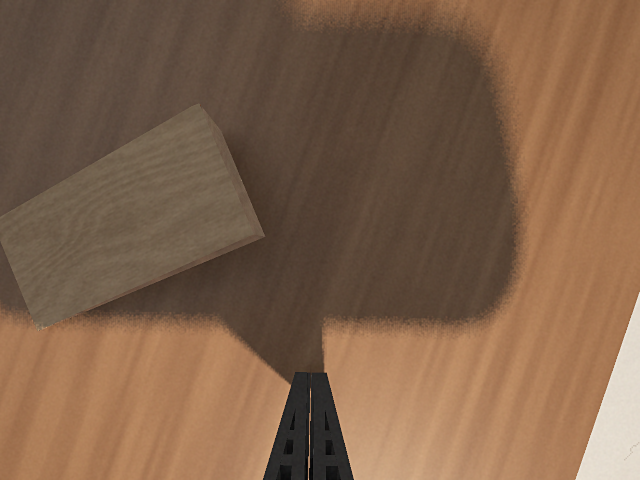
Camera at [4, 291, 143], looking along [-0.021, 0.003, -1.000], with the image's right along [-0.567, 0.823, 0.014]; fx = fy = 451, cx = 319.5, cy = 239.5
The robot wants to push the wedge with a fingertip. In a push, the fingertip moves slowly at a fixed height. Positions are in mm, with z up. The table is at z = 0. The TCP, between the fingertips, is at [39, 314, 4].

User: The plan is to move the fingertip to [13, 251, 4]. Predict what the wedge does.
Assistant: It slides, and turns counterclockwise by about 25° (seen from above).

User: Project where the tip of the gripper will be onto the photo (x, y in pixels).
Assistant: [191, 198]

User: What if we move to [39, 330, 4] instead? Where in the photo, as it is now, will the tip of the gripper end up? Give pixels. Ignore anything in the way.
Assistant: [352, 413]

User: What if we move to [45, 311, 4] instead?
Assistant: [292, 393]
